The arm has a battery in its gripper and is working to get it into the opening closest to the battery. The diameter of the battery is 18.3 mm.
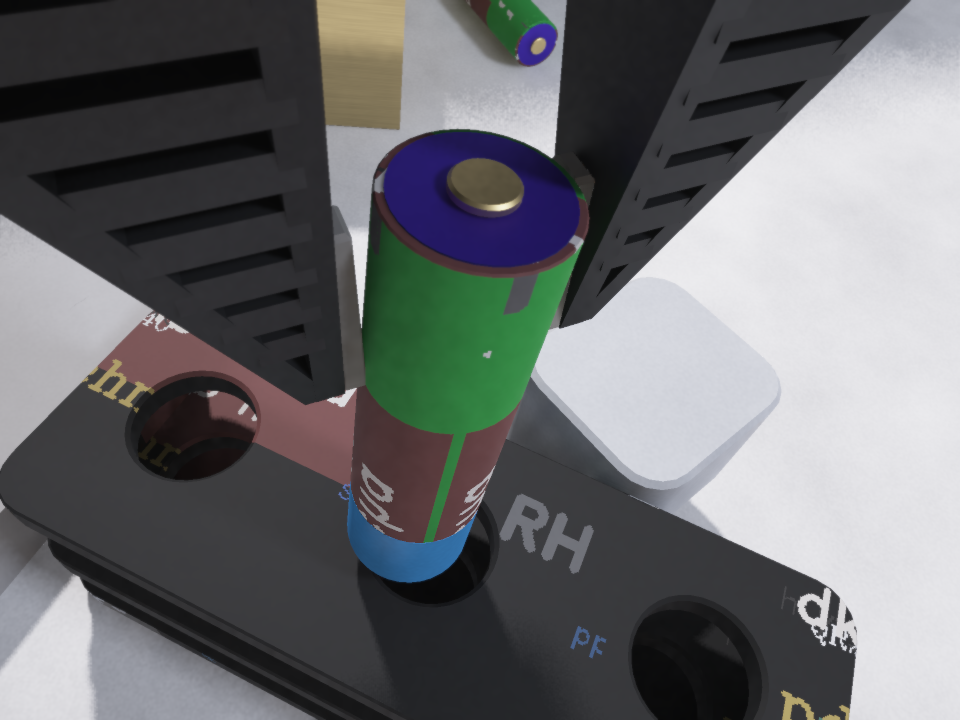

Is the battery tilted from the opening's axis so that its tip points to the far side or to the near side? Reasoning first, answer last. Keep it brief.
If it were straight, the battery would be seen about 23° from end-on
It's seen about 25° from end-on
Its upper end leans 25 - 23 = 2° to the far side, so its tip points to the near side
So: near side
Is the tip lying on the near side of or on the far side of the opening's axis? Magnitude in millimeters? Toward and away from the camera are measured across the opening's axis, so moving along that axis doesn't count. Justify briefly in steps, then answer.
Tip at (407, 524), opening at (432, 538)
Gap along the axis ≈ 5.6 mm
Pushed straight in, it lands at (406, 538)
Its miss has a component of 3.4 px to the near side
Scale that way ≈ 6.01 px/mm
Offset = 3.4 / 6.01 = 0.6 mm
So: near side, 0.6 mm
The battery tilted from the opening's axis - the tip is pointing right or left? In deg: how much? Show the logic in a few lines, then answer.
Tip at (407, 524)
50 mm back along its center line: (456, 311)
If it were straight, that would be at (430, 321)
The difference has a component of 23.9 px right
At about 10.22 px/mm, that's 23.9 / 10.22 = 2.3 mm
Its upper end leans asin(2.3 / 50) = 3° that way, so its tip points left
So: left, 3 degrees
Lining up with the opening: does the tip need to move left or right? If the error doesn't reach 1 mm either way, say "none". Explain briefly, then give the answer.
Tip at (407, 524), opening at (432, 538)
Gap along the axis ≈ 5.6 mm
Pushed straight in, it lands at (406, 538)
Its miss has a component of 25.7 px left
Scale that way ≈ 6.28 px/mm
Offset = 25.7 / 6.28 = 4.1 mm
So: right
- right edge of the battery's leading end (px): (466, 533)
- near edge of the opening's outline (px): (423, 601)
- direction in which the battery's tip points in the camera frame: [-0.17, 0.60, 0.78]
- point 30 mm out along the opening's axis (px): (449, 448)
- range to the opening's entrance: 11.9 cm
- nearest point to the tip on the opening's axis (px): (434, 524)
